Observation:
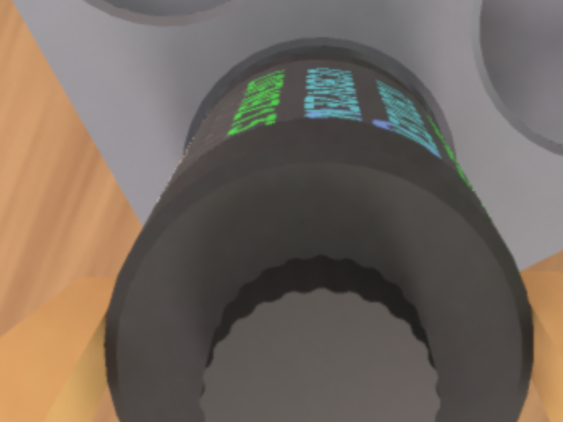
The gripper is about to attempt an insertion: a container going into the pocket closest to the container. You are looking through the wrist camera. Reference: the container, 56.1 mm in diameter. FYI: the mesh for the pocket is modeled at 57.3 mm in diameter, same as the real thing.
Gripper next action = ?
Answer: It's lined up and straight, so slide it straight in.
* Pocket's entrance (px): [319, 174]
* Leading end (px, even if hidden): [318, 176]
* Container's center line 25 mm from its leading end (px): [318, 207]
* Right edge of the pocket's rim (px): [447, 173]
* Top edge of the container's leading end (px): [318, 60]
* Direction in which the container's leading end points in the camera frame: [-0.02, -0.18, 0.98]
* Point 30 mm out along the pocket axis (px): [320, 211]
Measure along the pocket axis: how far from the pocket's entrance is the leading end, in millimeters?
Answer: Can't tell exactly from nearly end-on: roughly 0 to 16 mm. A look from the side would settle it.
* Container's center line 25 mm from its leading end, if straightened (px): [318, 207]
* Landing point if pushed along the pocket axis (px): [318, 175]
